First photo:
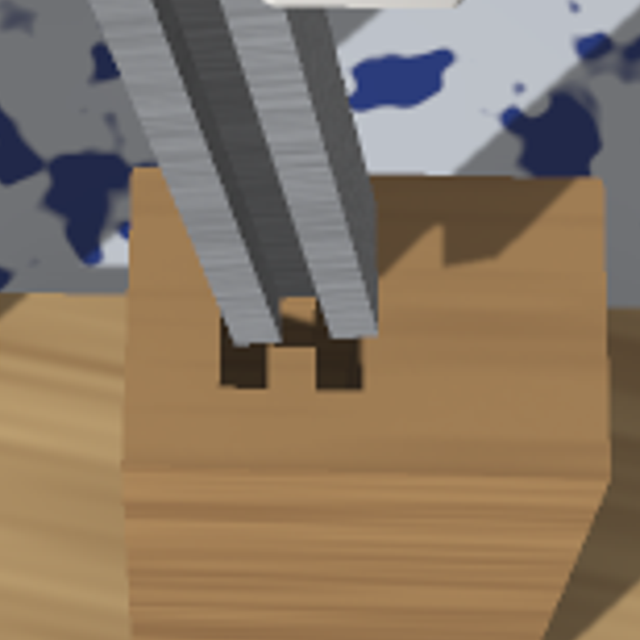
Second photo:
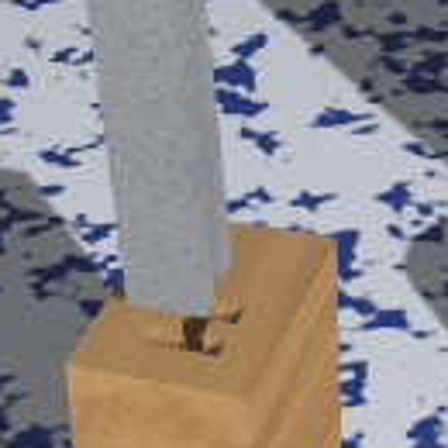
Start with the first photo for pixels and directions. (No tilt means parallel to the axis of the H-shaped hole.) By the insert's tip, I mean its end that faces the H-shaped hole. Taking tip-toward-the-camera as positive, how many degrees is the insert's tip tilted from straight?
-2 degrees
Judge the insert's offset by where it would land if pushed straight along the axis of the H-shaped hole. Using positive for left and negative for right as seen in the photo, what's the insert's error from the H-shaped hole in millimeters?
-1 mm
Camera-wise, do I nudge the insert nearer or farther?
nearer
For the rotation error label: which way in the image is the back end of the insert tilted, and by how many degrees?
Left, 9°
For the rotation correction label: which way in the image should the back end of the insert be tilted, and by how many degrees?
Right, 9°
